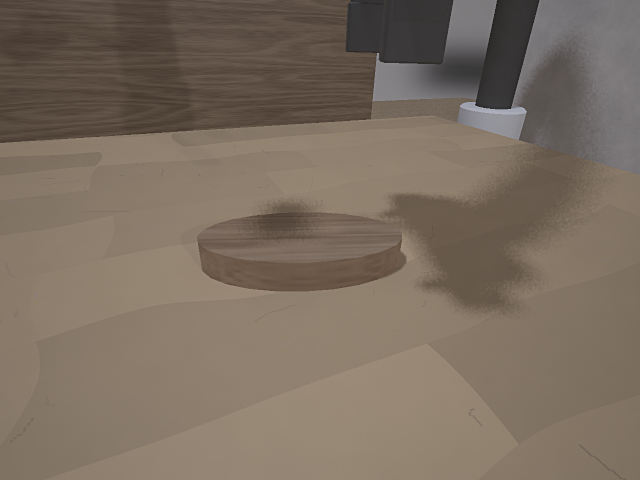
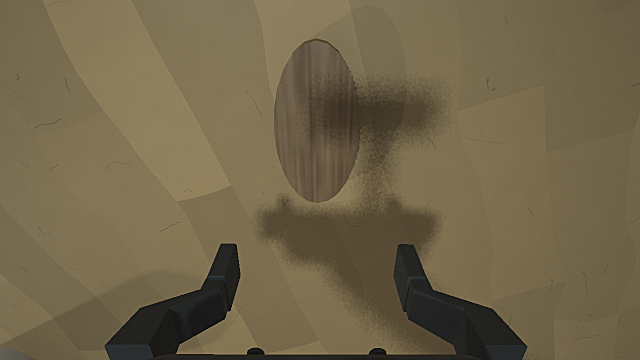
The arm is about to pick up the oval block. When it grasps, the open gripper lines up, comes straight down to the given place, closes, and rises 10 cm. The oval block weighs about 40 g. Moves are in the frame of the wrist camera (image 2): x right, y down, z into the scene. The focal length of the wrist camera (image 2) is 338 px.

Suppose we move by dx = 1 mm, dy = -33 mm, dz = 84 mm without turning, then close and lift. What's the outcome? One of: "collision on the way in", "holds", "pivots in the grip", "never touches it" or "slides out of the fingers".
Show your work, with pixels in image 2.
Open fingertips: (269, 183) and (369, 184)
Their height above the table: 7 mm
Way in: clear.
The fingers overlap it by 9 mm from their tips.
Width at the pads: 39 mm
Once gripped, the pads press on it about 20° from head-on.
Weight: about 40 g
Center of mass: (317, 127), 41 mm horizontally from the middle of where it's gripped
The pads can hold that.
Answer: holds

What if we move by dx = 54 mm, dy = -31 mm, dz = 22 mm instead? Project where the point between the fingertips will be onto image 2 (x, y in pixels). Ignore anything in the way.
(423, 188)

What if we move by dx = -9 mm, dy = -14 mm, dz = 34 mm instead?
(301, 220)

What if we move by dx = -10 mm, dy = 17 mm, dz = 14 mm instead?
(296, 288)

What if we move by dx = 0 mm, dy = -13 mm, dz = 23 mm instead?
(318, 224)
